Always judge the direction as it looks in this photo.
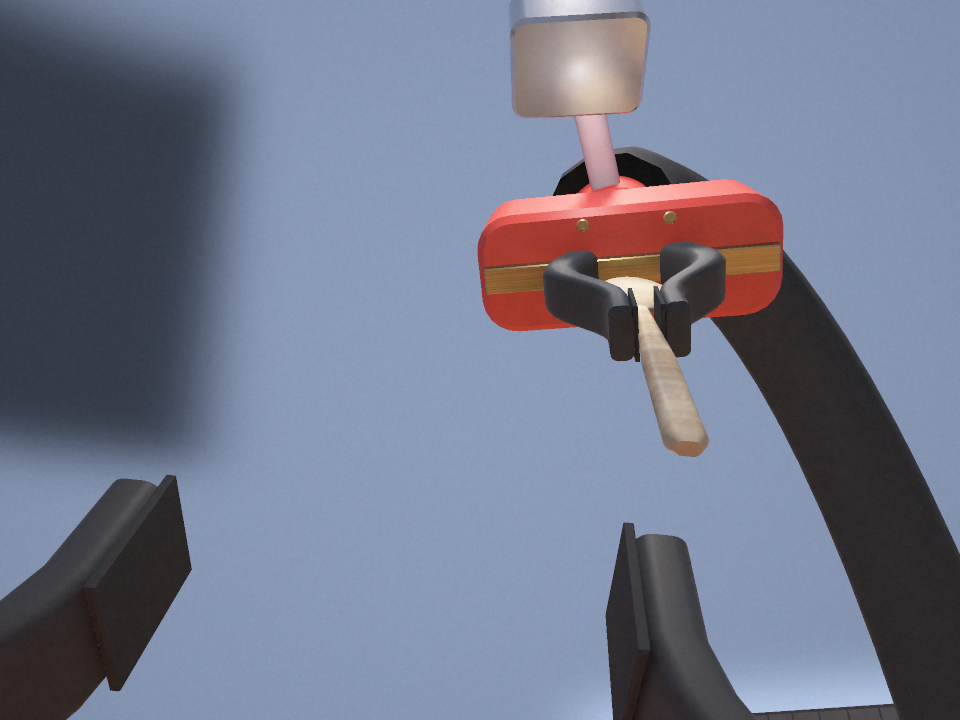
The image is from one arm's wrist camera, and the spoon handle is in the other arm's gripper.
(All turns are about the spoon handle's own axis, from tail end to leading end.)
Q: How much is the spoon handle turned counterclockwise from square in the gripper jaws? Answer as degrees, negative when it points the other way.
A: -9
